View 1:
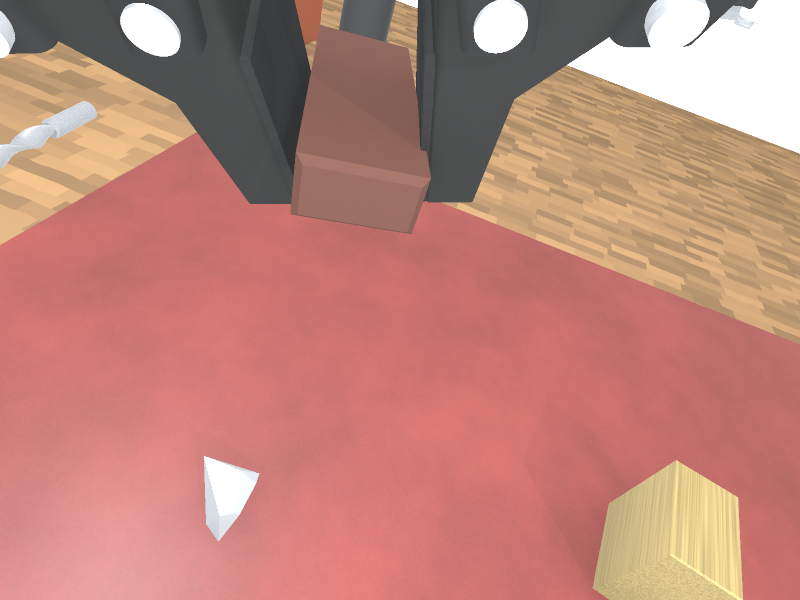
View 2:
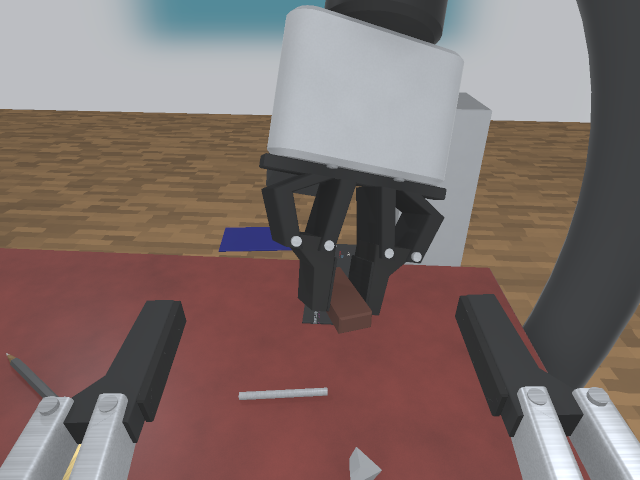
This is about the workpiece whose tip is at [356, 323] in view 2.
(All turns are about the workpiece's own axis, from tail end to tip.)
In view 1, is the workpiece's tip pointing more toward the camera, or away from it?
Away

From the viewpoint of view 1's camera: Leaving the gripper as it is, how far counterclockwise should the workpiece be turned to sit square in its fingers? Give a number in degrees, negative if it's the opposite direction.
15

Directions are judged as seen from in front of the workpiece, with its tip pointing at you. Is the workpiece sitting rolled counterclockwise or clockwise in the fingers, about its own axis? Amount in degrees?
15° counterclockwise

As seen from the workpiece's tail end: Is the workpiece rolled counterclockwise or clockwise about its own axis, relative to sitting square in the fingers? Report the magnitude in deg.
15° clockwise
